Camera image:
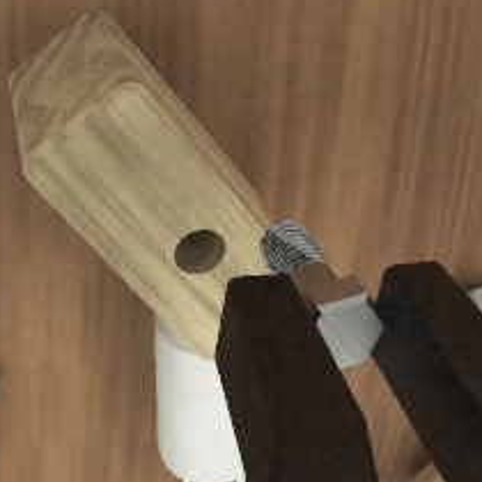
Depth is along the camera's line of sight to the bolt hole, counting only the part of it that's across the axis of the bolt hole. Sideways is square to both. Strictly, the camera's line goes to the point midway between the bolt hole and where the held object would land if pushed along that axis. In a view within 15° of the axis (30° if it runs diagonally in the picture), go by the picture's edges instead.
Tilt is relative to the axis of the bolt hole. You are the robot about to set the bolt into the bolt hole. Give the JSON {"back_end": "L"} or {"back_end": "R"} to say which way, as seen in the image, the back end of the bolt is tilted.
{"back_end": "R"}
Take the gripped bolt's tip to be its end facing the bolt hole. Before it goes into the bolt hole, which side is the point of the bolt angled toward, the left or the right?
It's angled toward the left.
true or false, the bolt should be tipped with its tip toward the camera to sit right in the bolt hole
false
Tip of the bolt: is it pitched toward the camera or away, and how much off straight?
Toward, 2.0°
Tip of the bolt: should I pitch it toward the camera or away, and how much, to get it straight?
Away, 2.0°
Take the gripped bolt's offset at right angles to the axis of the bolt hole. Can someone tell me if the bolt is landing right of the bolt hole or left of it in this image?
It's landing right of it.
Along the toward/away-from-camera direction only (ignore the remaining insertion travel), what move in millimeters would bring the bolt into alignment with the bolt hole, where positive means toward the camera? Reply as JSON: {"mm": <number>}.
{"mm": -3.1}
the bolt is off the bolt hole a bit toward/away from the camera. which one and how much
toward, 3.1 mm
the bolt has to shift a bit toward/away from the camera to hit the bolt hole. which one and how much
away, 3.1 mm
